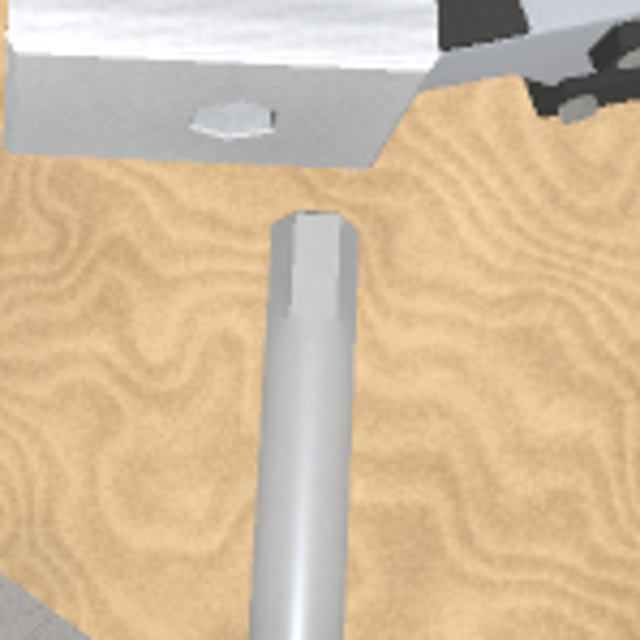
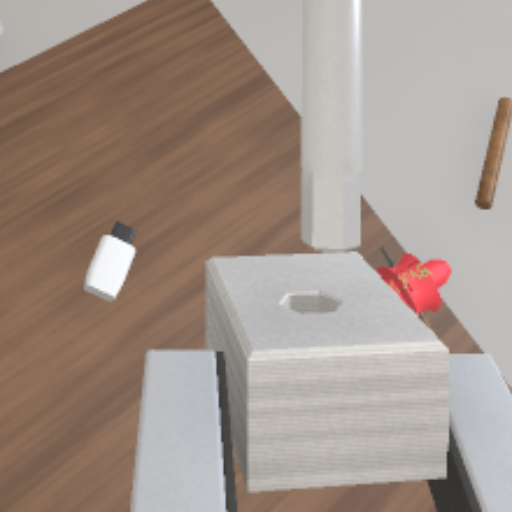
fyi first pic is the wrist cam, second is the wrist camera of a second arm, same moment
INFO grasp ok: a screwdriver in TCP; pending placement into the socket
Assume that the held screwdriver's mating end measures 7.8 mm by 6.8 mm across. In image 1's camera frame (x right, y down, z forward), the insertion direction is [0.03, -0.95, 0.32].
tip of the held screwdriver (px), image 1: (315, 223)
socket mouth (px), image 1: (234, 121)
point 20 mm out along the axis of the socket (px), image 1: (235, 331)
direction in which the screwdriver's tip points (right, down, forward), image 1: [0.10, -0.93, 0.34]
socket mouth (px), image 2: (310, 301)
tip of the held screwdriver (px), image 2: (331, 246)
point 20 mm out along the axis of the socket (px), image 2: (310, 157)
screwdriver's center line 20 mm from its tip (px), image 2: (331, 92)
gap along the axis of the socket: 10 mm
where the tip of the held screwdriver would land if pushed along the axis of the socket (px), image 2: (331, 321)
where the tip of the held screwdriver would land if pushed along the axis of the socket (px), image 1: (313, 120)
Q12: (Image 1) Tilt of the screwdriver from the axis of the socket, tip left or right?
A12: right
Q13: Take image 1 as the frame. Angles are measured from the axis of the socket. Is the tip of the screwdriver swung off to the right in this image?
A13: Yes.
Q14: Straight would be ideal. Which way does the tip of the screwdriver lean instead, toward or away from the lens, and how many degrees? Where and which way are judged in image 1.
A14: Away from the lens, 2°
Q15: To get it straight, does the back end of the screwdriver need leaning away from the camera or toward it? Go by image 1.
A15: Away from the camera
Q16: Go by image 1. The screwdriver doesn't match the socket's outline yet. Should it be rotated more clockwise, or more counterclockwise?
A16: It should be rotated more counterclockwise.
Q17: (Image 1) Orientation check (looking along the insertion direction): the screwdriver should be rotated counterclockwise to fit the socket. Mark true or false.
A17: True
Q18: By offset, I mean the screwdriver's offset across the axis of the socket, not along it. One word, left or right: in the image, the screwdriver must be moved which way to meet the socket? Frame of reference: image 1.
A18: left
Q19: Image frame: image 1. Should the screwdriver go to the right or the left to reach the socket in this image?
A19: The left
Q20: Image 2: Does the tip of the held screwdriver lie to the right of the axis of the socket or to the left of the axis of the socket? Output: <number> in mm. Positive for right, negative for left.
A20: +3
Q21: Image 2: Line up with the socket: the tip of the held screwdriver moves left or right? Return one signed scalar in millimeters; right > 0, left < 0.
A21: -3
